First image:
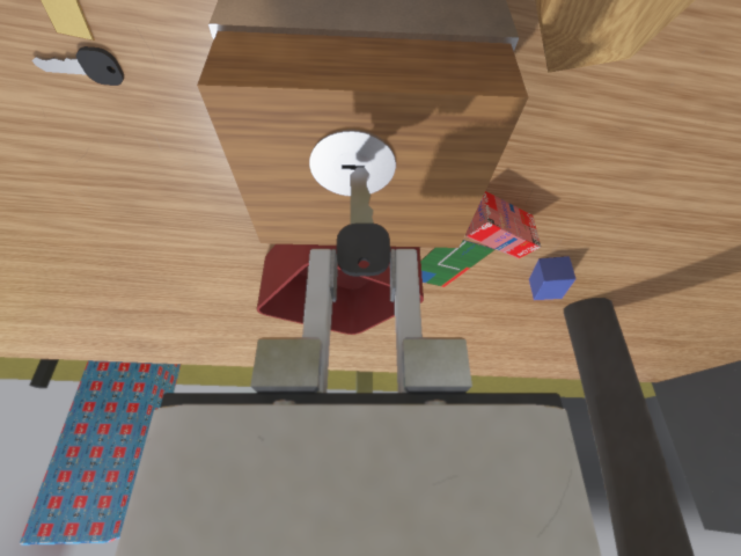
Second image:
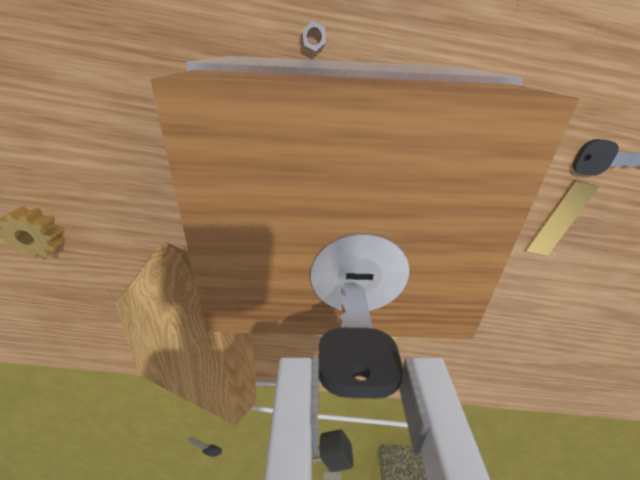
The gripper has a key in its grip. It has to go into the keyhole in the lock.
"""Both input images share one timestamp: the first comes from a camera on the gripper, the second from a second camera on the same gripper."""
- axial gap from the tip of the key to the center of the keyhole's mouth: 3 mm
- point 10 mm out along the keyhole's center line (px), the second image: [363, 297]
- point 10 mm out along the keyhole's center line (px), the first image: [352, 187]
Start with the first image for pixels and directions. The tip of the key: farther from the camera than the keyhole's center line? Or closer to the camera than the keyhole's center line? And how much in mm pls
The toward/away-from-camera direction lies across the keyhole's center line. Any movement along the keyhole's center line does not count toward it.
2 mm closer
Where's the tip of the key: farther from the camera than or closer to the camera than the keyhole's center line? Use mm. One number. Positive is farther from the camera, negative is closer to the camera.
-2
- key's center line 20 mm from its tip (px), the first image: [362, 217]
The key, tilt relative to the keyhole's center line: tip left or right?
left
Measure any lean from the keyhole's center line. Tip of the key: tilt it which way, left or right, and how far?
2.2° to the right
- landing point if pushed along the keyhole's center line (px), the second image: [349, 280]
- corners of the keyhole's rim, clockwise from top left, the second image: [346, 272], [374, 273], [372, 280], [345, 279]
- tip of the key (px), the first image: [361, 169]
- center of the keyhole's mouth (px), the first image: [352, 167]
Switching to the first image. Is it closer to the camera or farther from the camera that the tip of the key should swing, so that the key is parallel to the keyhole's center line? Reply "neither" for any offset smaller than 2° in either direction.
farther
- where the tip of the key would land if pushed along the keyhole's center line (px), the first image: [361, 164]
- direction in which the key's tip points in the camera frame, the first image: [-0.03, -0.95, 0.32]
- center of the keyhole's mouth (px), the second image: [359, 276]
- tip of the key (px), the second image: [350, 285]
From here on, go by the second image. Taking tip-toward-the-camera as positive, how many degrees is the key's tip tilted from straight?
-9.7 degrees
